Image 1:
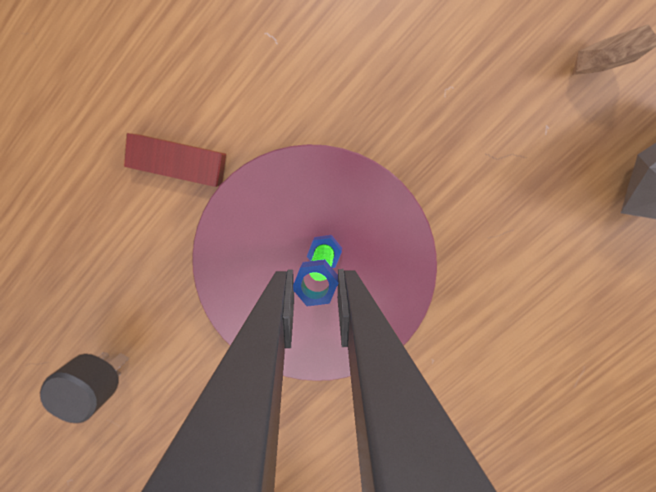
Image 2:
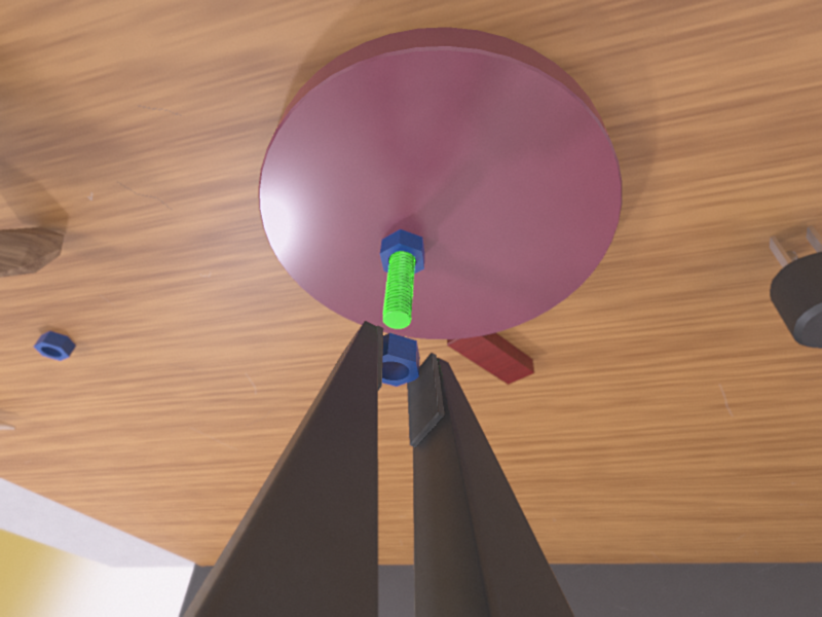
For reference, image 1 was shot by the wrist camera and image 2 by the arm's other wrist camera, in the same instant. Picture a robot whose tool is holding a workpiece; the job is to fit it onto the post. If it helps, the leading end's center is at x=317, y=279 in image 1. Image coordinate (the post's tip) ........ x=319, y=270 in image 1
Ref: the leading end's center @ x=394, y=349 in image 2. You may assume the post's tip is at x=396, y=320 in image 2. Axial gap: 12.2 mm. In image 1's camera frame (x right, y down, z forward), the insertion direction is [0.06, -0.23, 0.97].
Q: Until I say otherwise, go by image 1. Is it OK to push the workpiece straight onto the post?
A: Yes. It's lined up and straight, so slide it straight on.
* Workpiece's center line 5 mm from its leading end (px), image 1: x=315, y=283
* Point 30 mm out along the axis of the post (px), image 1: x=312, y=294
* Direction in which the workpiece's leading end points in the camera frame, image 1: [0.07, -0.23, 0.97]
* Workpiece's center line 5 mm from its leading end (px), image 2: x=393, y=362
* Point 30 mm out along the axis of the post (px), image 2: x=389, y=397
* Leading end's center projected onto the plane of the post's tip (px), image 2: x=396, y=320
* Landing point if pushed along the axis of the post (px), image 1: x=319, y=270
